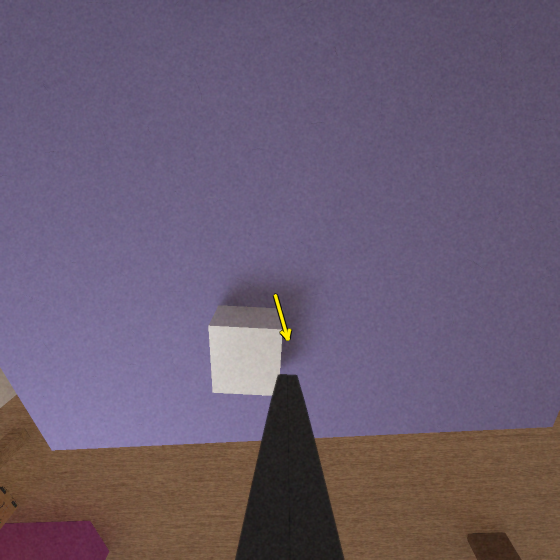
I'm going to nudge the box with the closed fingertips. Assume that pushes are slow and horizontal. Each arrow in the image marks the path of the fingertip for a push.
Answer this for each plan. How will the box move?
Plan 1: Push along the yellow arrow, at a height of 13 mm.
It slides, and turns clockwise by about 30° (seen from above).
